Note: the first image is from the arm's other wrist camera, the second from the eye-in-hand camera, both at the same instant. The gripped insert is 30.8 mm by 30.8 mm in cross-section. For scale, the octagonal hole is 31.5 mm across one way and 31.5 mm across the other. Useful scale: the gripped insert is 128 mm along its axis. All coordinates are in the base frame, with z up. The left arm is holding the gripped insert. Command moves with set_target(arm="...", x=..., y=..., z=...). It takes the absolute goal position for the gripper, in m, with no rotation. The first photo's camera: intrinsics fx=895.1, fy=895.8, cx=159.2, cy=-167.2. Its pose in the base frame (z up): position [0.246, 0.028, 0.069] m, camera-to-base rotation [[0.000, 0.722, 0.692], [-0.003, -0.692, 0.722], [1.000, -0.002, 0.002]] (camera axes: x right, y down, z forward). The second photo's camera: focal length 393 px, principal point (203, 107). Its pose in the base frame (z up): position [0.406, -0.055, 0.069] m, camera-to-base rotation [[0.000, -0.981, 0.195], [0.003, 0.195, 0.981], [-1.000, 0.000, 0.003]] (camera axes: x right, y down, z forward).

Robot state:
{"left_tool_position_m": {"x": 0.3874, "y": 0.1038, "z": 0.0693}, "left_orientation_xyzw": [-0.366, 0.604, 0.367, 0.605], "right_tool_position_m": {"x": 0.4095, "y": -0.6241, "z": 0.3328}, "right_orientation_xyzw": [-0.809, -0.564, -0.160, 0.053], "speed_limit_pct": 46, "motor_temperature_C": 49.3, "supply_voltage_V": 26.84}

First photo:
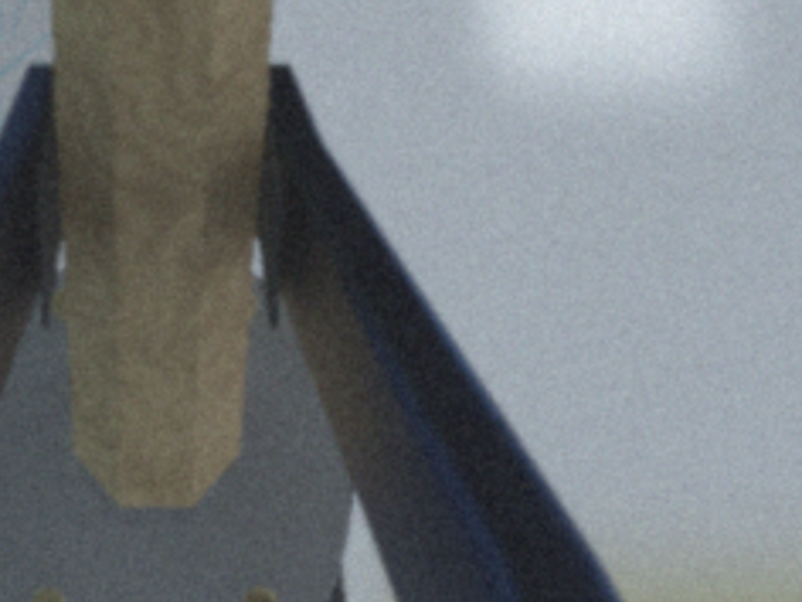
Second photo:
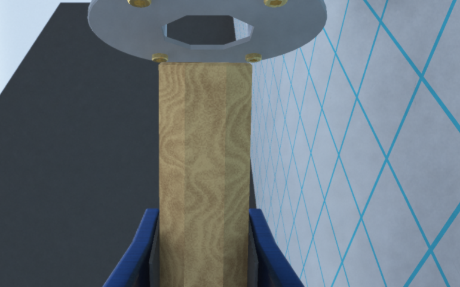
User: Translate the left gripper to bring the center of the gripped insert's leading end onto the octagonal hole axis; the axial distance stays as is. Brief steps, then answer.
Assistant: Now at {"x": 0.3874, "y": 0.1038, "z": 0.0693}
Move by {"x": 0.0000, "y": 0.0011, "z": -0.0006}
x: 0.3874 + 0.0000 = 0.3874
y: 0.1038 + 0.0011 = 0.1049
z: 0.0693 - 0.0006 = 0.0687
Answer: set_target(arm="left", x=0.3874, y=0.1049, z=0.0687)
